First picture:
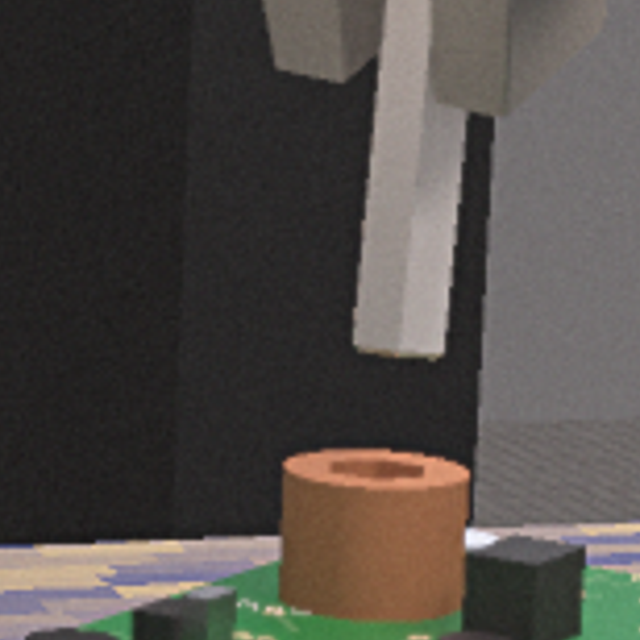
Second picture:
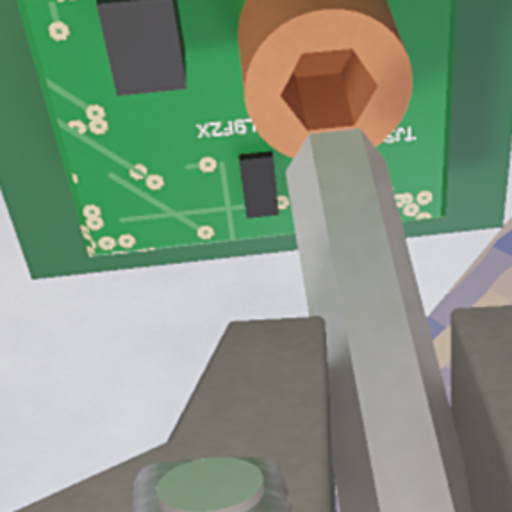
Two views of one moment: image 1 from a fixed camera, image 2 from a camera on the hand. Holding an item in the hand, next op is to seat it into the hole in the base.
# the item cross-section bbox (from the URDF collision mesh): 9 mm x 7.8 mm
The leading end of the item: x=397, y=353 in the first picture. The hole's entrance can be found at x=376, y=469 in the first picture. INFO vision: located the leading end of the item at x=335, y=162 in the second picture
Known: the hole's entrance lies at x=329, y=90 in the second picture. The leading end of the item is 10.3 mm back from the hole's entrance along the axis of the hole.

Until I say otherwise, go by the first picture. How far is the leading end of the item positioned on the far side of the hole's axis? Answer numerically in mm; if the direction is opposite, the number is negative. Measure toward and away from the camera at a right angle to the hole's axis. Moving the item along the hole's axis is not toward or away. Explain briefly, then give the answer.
The first picture: tip at x=397, y=353, hole at x=376, y=469
The second picture: tip at x=335, y=162, hole at x=329, y=90
Let g be the gap along the axis, d the offset away from the first picture's camera, and s the offset to the right in the first picture
s ≈ 1.3 mm
In the first picture it looks 10.2 mm out along the axis: 0.98 g + 0.2 d = 10.2
In the second picture it looks 6.1 mm out along the axis: 0.5 g + 0.82 d + 0.28 s = 6.1
Solving: g = 10.3 mm, d = 0.7 mm
So: +0.7
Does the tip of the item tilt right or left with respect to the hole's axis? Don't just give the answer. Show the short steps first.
Tip at x=397, y=353
20 mm back along its center line: x=419, y=125
If it were straight, that would be at x=408, y=126
The difference has a component of 10.7 px right
At about 11.53 px/mm, that's 10.7 / 11.53 = 0.9 mm
Its rear end leans asin(0.9 / 20) = 3° that way, so its tip points left
So: Left
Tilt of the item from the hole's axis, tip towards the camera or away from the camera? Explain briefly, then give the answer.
If it were straight, the item would be seen about 80° from end-on
It's seen about 86° from end-on
Its rear end leans 86 - 80 = 6° away from the camera, so its tip points towards the camera
So: Towards
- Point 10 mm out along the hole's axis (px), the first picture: x=382, y=357
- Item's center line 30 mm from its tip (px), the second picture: x=392, y=436
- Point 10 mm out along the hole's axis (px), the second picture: x=342, y=147
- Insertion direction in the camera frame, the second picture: [-0.12, -0.70, 0.70]
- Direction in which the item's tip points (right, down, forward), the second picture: [-0.13, -0.77, 0.62]
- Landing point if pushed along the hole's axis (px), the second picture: x=321, y=103
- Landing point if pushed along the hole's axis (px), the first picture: x=391, y=468
